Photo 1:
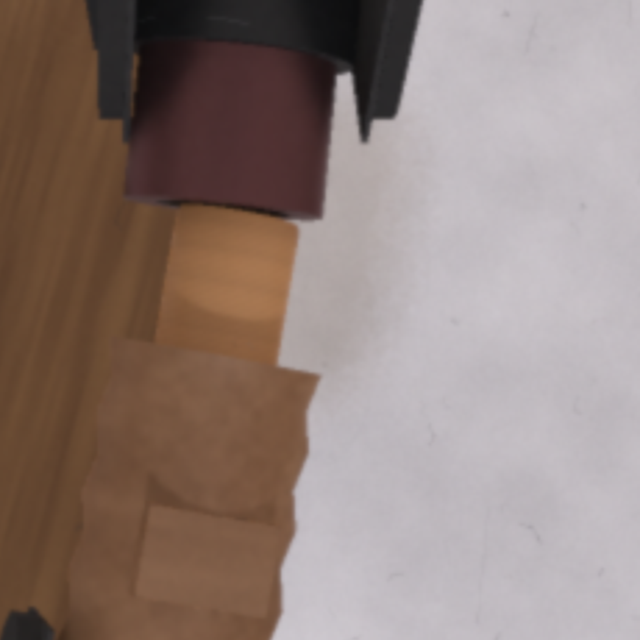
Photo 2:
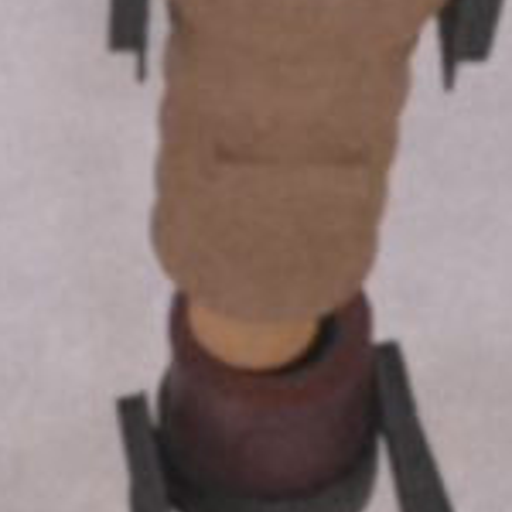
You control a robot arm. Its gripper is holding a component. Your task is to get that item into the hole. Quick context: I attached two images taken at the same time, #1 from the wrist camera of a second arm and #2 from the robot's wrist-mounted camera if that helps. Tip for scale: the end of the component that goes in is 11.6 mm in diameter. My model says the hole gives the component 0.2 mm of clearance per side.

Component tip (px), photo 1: (239, 215)
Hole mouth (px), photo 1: (222, 208)
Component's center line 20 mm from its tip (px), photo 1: (202, 428)
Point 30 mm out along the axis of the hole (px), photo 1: (188, 532)
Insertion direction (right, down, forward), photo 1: [0.11, -0.99, 0.10]
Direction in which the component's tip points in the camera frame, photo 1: [0.18, -0.98, 0.12]
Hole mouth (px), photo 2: (270, 319)
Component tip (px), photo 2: (252, 317)
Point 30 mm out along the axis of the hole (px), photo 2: (274, 104)
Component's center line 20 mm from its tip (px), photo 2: (270, 181)
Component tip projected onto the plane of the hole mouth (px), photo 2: (252, 320)
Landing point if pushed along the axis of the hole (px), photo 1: (239, 210)

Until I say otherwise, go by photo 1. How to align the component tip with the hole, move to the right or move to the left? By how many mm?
Left, 1.6 mm

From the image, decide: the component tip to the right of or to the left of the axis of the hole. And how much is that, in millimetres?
Right, 1.6 mm

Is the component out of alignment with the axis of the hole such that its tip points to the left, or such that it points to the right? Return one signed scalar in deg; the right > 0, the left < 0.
4

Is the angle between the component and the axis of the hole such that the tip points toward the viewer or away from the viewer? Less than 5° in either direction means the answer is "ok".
ok

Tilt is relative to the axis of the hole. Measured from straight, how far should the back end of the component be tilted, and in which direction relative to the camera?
2°, away from the camera

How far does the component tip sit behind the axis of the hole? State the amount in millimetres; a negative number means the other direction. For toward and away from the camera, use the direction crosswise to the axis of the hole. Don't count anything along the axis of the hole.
0.4
